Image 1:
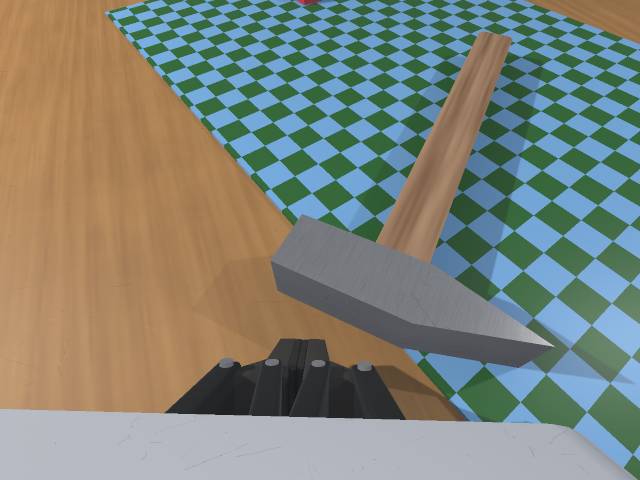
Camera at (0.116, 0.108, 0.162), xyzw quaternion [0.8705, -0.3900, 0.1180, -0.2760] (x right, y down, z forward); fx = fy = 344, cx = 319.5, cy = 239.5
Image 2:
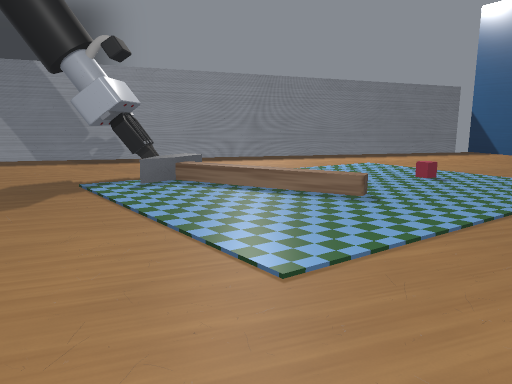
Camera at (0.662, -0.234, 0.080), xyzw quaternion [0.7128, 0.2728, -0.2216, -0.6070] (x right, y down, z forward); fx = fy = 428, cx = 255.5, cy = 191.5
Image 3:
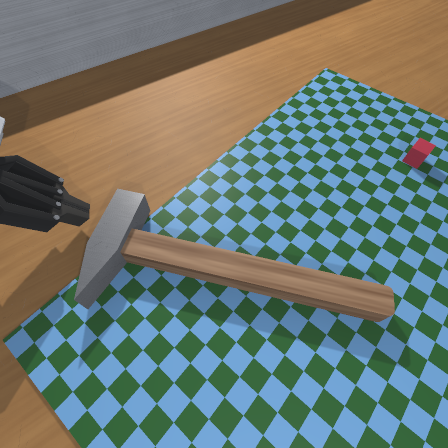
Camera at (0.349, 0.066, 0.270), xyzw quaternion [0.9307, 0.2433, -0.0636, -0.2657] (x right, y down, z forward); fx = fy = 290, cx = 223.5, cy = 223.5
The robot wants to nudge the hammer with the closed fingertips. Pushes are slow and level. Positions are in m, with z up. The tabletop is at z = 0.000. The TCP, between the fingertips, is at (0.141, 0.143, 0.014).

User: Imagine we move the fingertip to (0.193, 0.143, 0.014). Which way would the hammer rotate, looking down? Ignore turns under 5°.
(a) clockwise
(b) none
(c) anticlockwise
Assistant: b

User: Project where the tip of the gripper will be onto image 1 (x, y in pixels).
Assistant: (375, 279)
